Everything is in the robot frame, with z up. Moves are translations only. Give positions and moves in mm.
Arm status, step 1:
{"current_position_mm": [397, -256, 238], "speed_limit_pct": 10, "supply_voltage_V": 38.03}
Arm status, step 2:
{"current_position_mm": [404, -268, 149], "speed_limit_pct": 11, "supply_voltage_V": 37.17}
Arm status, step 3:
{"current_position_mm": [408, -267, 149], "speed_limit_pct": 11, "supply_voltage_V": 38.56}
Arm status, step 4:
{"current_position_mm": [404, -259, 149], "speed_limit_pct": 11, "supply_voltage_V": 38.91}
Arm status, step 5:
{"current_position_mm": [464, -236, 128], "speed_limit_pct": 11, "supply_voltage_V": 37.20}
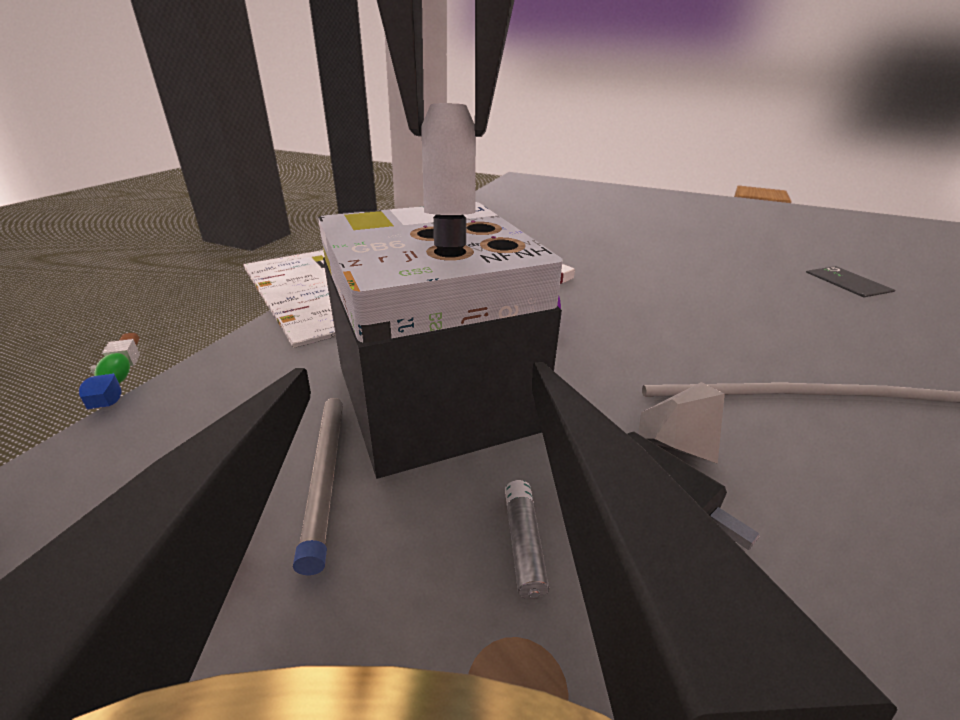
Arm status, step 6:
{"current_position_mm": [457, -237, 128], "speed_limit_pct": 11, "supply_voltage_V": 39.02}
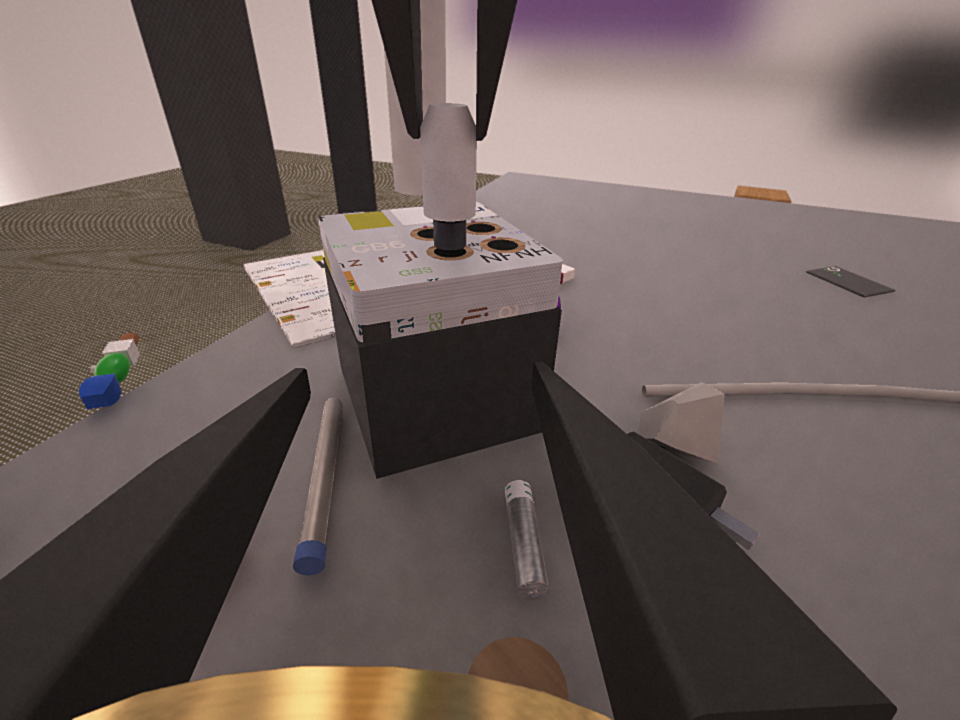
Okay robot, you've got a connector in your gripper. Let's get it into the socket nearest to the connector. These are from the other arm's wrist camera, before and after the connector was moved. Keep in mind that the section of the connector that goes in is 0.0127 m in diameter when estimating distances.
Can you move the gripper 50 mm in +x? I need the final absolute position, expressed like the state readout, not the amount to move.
[507, -237, 128]
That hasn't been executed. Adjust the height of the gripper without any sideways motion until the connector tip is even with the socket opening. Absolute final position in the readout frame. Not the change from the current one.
[457, -237, 127]
